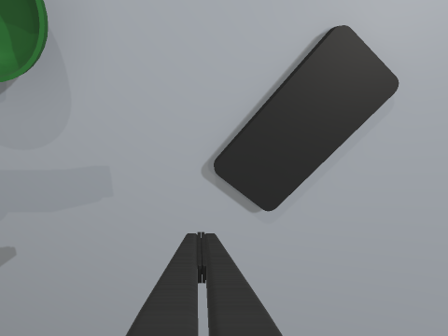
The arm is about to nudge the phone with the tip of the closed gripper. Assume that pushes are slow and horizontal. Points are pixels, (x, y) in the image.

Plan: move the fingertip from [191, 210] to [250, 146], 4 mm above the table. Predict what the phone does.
It slides, and turns clockwise by about 5° (seen from above).
